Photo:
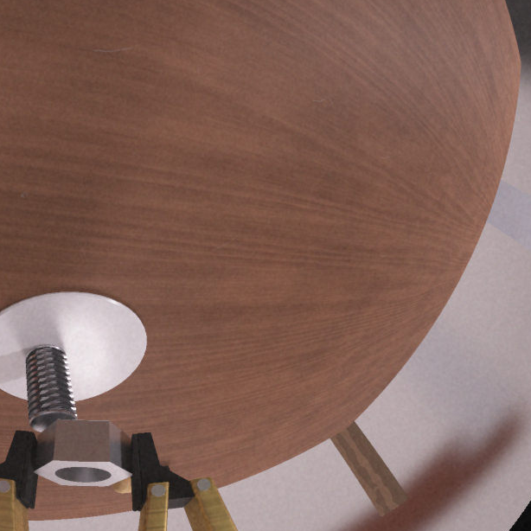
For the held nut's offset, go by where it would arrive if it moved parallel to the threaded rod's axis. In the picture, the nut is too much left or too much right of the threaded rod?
Too much right

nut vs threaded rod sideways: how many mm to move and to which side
11.1 mm, left

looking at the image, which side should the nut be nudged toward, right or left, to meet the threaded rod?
left

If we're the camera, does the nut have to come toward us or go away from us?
toward us

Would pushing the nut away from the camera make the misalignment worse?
Yes

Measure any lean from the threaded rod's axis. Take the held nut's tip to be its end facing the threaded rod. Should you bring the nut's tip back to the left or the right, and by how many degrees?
The left, 11°

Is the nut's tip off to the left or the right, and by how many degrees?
The right, 11°

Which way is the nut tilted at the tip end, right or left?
Right
